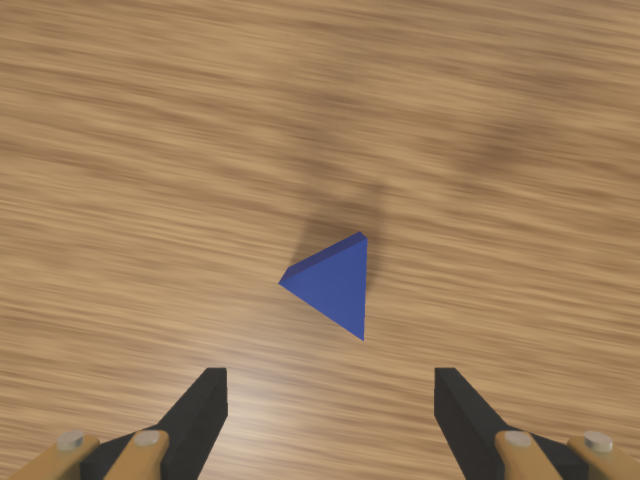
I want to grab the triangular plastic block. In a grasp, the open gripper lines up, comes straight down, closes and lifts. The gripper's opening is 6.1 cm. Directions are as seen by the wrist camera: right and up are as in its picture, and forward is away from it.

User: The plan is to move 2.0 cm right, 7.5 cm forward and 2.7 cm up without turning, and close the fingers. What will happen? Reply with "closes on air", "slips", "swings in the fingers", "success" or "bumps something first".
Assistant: bumps something first
